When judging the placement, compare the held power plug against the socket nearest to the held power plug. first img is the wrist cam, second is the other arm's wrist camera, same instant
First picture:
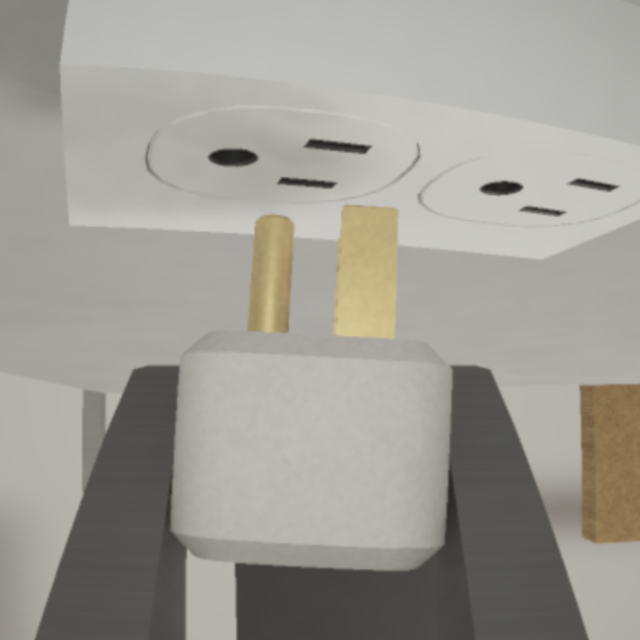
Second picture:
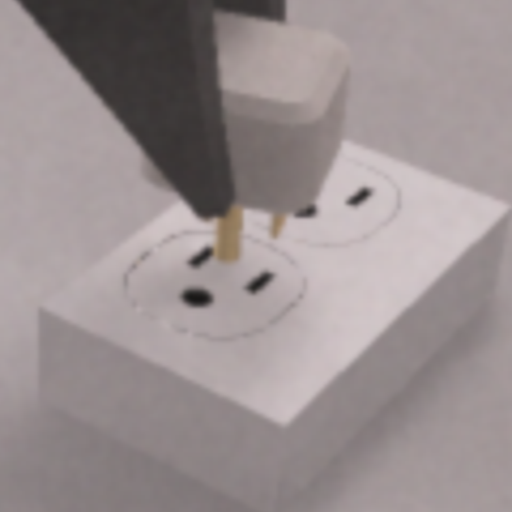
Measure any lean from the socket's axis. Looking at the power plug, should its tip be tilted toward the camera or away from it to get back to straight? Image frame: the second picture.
toward
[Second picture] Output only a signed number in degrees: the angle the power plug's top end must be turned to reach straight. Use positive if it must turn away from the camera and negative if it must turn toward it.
3
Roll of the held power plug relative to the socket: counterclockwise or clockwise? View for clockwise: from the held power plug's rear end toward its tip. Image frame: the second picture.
counterclockwise
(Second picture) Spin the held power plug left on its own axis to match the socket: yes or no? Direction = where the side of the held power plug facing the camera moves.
yes
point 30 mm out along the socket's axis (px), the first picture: (281, 411)
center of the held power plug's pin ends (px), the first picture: (323, 221)
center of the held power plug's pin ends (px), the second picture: (236, 237)
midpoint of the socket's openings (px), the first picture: (281, 161)
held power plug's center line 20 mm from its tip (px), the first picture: (315, 386)
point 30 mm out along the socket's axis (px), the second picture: (226, 141)
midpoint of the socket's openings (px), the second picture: (215, 282)
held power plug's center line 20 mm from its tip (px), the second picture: (242, 147)
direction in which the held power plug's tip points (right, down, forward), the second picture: [-0.03, 0.77, 0.64]
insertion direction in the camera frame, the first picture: [-0.01, -1.00, 0.09]
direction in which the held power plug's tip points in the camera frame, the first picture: [0.05, -0.99, 0.10]
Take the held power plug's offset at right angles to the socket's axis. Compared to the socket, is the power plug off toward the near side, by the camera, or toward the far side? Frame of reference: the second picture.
Toward the far side, 4 mm.
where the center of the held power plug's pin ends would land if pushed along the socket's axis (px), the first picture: (322, 167)
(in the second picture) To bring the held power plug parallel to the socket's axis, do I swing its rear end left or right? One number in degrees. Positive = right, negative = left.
1
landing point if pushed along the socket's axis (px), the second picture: (233, 269)
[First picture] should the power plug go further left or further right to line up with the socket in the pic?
further left
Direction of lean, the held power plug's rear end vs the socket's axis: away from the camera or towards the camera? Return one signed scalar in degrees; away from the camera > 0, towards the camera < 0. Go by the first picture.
0
